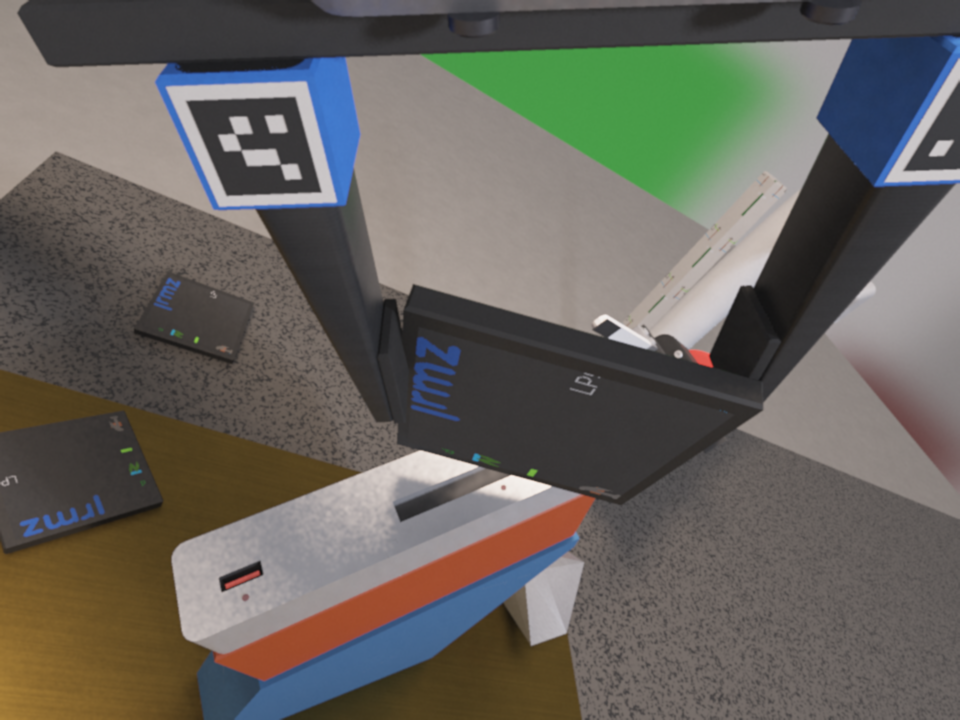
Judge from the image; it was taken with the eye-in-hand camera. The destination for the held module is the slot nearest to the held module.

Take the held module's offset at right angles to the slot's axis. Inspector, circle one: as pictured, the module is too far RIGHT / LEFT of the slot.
Right

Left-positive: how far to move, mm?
4.6 mm

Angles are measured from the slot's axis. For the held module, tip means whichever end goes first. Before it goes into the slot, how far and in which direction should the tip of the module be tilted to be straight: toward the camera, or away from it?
5° toward the camera

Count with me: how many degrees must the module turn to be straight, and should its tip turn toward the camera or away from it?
5 degrees, toward the camera.

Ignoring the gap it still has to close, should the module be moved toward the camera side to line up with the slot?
No

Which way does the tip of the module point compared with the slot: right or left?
Left

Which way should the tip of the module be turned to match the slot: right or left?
Right

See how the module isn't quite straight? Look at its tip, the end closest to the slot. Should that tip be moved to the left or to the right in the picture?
Right

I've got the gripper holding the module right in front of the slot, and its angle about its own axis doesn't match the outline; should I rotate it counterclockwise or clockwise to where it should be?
Rotate it 37° counterclockwise.

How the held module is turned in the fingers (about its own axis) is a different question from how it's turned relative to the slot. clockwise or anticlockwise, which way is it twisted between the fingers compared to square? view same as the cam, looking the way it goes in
clockwise

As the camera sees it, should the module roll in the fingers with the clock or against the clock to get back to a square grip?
against the clock
